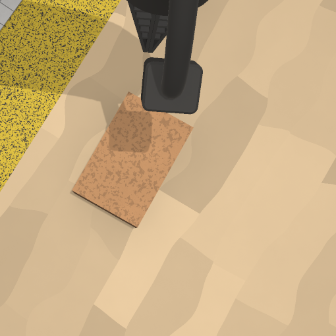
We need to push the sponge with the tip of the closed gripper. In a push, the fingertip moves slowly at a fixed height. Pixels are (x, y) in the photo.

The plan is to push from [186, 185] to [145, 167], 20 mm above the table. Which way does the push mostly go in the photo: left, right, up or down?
left

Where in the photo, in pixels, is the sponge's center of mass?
[132, 161]

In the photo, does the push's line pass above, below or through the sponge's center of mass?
Through it

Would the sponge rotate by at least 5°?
No.
